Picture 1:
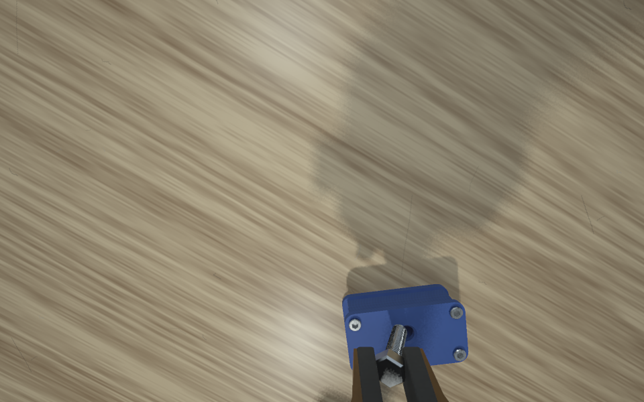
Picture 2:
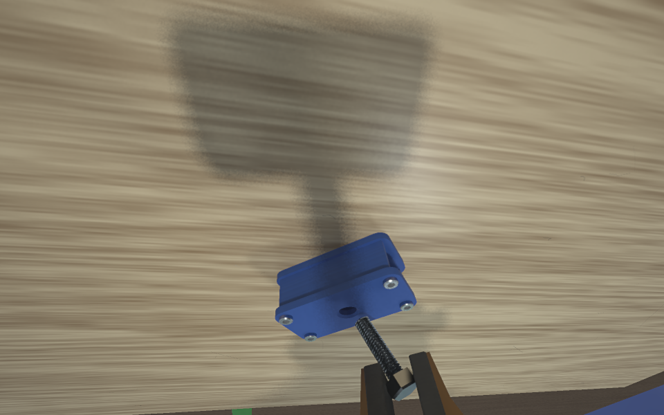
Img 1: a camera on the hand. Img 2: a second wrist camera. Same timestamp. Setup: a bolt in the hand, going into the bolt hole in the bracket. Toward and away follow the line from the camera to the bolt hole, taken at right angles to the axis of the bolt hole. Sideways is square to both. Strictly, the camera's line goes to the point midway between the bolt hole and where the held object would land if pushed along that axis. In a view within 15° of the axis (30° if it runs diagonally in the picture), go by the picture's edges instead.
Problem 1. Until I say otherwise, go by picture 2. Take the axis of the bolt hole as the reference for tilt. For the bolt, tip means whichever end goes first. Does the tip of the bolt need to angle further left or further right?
Further right
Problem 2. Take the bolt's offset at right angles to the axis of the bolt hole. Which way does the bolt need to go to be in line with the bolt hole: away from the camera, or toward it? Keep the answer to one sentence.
It needs to go toward the camera.
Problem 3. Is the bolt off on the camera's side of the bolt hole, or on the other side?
the other side
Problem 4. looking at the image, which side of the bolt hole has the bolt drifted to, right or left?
right
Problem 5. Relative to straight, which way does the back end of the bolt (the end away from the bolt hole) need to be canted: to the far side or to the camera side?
Far side
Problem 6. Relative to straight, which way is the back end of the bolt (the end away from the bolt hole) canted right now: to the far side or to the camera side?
Camera side
